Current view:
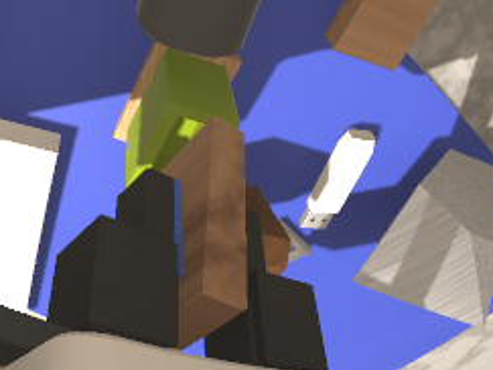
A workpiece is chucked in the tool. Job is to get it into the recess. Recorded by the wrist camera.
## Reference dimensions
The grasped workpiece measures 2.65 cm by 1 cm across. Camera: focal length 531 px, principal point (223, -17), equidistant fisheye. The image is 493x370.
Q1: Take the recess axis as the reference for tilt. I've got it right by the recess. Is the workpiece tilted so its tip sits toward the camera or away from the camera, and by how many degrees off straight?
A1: Tip away from the camera, 4.0°
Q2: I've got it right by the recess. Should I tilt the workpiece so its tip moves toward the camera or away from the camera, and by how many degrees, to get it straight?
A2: Tip toward the camera, 4.0°
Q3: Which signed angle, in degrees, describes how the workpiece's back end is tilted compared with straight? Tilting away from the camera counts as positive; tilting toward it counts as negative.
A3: -4.0°
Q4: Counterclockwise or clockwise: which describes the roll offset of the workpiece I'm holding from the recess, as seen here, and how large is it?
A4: Clockwise, 11.8°.
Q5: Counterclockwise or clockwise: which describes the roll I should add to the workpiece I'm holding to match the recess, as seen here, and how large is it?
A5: Counterclockwise, 11.8°.
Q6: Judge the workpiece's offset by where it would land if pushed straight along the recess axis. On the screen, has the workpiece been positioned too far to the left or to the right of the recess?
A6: It has been positioned too far to the right.
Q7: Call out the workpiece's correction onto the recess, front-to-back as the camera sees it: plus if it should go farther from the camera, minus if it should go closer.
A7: +9.1 mm
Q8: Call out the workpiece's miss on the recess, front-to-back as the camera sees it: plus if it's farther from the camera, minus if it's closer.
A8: -9.1 mm
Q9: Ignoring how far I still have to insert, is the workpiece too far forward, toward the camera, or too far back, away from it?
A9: It's too far forward.
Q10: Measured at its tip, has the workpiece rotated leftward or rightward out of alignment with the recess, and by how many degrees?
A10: Rightward, 8.3°
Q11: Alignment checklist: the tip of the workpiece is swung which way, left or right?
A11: right
